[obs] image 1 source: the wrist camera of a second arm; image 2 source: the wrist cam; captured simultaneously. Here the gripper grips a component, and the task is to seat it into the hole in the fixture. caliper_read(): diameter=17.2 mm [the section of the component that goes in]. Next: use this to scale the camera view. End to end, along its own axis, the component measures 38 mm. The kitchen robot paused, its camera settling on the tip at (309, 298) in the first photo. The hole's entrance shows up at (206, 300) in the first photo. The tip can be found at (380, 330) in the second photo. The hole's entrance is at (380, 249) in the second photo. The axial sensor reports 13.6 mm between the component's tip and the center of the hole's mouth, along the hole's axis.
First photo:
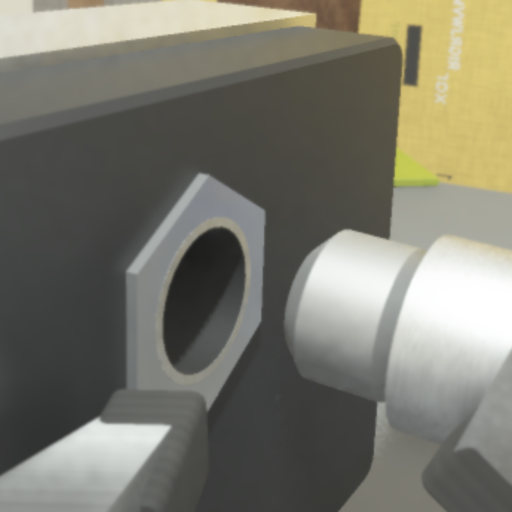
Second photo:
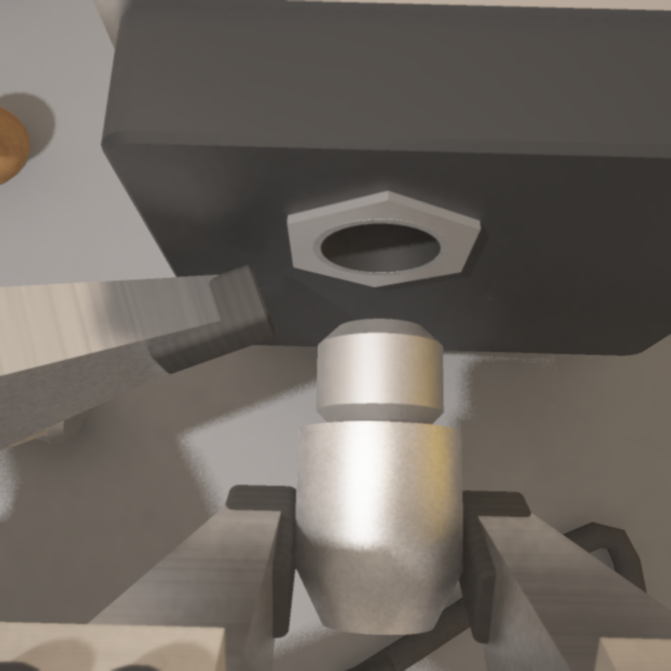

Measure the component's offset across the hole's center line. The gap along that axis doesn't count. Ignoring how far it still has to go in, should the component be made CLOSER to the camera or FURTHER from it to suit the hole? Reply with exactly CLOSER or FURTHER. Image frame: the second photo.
FURTHER

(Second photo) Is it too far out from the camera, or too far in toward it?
Too far in toward the camera, 3 mm.

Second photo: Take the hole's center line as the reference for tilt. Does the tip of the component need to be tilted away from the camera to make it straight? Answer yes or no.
yes
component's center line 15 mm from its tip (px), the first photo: (433, 334)
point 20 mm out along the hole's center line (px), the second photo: (378, 380)
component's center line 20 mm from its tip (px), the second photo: (378, 476)
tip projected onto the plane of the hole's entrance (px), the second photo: (381, 240)
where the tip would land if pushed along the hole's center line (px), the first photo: (207, 274)
